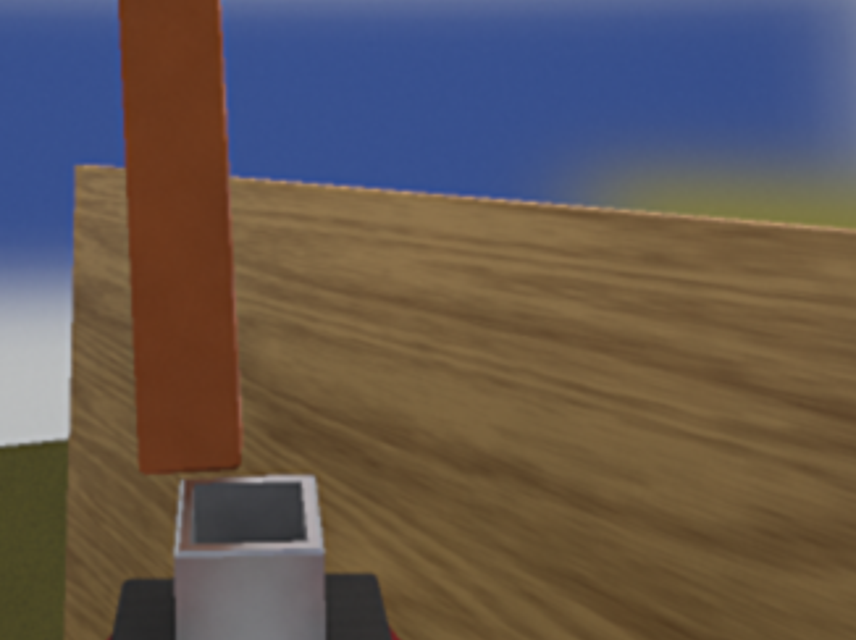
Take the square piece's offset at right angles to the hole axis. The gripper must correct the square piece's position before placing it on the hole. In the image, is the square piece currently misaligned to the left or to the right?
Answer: To the left
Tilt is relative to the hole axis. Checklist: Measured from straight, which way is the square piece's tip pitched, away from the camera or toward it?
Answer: The tip is pitched 10° toward the camera.
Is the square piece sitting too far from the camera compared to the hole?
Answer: Yes
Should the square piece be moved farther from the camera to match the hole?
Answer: No
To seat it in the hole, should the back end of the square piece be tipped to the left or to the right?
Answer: right
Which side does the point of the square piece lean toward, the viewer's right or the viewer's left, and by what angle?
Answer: The viewer's right, 2°
